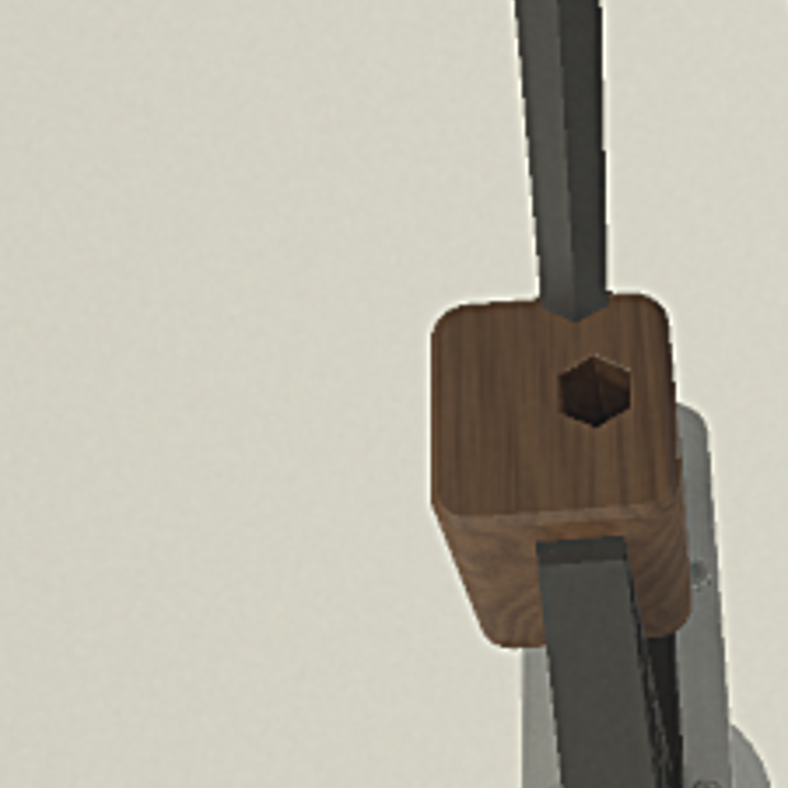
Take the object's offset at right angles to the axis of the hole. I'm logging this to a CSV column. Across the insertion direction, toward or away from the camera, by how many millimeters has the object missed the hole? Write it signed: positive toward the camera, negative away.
-1.3
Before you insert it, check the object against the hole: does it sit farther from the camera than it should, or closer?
Farther
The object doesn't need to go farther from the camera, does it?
No, it doesn't.
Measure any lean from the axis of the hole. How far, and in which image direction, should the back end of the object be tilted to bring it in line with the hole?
4° to the left
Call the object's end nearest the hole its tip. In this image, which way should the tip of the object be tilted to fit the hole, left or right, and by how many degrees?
Right, 4 degrees
